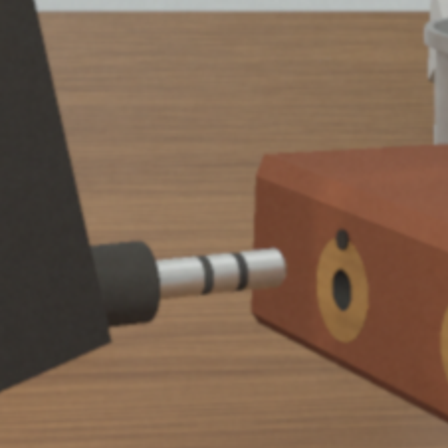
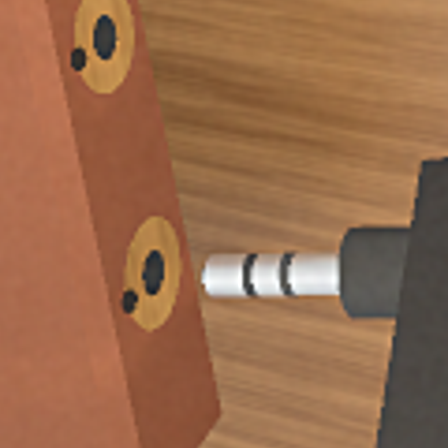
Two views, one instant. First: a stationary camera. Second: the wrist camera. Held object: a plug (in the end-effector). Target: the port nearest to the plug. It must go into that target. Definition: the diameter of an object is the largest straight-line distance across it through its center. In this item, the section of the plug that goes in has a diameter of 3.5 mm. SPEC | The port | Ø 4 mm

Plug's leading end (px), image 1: [280, 267]

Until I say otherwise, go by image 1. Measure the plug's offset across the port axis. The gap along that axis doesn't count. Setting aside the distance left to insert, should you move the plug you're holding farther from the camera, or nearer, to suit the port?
Farther

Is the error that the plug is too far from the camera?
No
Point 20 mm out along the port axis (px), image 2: [355, 278]
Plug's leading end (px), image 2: [208, 275]
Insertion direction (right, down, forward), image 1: [0.92, -0.08, 0.40]

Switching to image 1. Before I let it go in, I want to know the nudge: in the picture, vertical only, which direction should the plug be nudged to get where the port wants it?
Down

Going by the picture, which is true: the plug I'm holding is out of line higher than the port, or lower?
higher
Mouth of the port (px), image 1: [342, 289]
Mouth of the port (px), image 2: [153, 272]
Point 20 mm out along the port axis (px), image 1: [147, 306]
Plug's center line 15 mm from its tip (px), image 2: [366, 272]
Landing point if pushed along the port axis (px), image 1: [352, 261]
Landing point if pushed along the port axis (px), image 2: [133, 273]

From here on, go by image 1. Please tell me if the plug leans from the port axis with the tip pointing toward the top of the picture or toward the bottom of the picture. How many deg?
Up, 1°

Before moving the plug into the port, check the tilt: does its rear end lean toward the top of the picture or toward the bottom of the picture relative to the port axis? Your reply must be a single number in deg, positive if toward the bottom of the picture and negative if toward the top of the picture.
+1
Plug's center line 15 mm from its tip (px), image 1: [132, 283]

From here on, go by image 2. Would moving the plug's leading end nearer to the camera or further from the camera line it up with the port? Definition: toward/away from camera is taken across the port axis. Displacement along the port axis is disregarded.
Further

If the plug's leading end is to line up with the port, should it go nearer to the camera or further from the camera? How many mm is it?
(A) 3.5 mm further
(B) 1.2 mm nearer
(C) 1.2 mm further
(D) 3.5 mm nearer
A
